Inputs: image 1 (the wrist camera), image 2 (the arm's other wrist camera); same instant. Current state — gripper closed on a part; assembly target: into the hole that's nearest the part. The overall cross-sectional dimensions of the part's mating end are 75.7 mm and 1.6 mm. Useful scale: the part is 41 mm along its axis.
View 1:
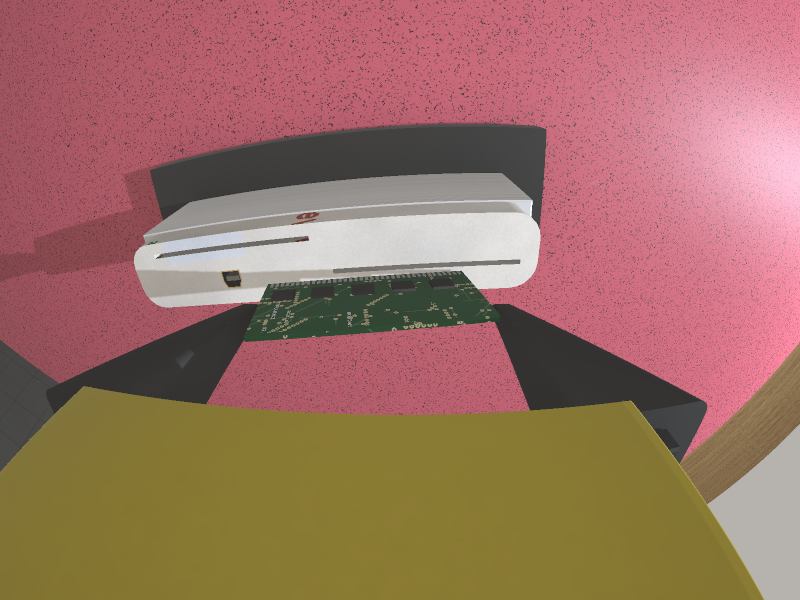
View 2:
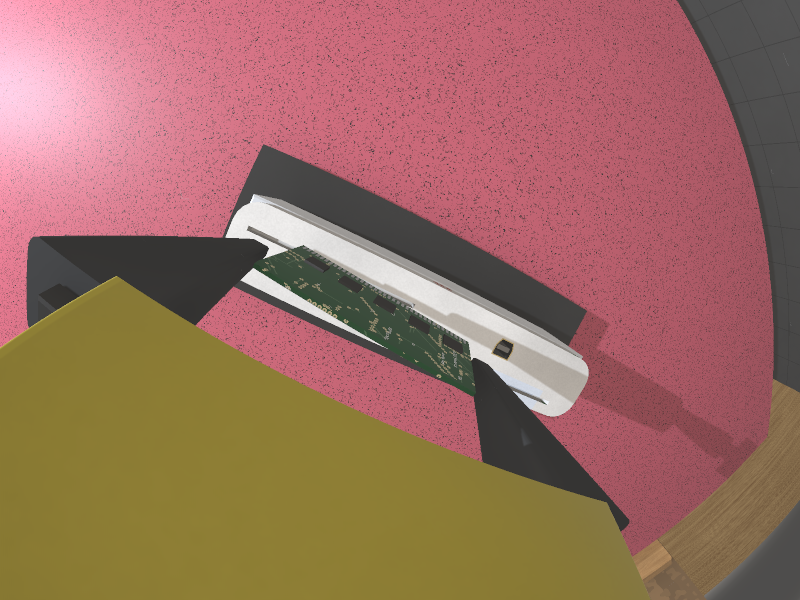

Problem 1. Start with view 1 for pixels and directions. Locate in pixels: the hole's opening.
[427, 265]
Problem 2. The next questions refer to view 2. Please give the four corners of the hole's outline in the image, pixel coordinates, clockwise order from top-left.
[251, 226], [412, 303], [410, 307], [249, 231]
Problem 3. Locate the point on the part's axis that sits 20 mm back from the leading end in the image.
[375, 309]
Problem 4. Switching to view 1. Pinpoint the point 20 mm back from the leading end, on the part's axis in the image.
[369, 299]
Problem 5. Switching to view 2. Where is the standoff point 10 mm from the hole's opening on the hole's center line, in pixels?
[327, 270]
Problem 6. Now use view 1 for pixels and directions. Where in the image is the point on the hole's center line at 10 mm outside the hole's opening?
[429, 277]
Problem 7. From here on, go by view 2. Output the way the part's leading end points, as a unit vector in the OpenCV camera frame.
[0.11, -0.27, 0.96]
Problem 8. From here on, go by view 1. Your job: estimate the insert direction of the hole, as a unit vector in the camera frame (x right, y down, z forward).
[-0.01, -0.54, 0.84]
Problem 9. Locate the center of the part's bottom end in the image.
[365, 278]
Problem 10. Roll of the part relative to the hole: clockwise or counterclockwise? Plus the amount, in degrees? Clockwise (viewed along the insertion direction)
3 degrees clockwise
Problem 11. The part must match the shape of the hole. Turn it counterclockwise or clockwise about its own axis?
counterclockwise
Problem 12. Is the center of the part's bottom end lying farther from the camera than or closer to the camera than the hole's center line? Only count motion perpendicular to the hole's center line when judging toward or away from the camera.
farther
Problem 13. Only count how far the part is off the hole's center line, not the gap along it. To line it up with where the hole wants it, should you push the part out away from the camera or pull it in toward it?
Pull in
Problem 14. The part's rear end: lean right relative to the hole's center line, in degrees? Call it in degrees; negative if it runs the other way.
+8
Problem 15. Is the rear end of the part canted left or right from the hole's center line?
right
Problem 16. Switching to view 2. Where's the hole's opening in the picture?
[329, 266]
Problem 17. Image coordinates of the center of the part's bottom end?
[384, 295]
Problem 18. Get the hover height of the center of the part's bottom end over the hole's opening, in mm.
7.2
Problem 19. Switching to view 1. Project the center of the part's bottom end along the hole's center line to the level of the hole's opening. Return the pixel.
[367, 269]
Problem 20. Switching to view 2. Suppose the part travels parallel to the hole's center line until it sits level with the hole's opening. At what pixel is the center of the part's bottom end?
[384, 291]
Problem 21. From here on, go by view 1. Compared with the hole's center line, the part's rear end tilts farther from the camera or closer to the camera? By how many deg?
8 degrees closer
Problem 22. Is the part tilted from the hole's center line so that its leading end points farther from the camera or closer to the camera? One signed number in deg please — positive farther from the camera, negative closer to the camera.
+8
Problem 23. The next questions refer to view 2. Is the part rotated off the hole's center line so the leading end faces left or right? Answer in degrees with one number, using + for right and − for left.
+11
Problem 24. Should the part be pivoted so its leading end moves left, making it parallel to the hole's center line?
yes
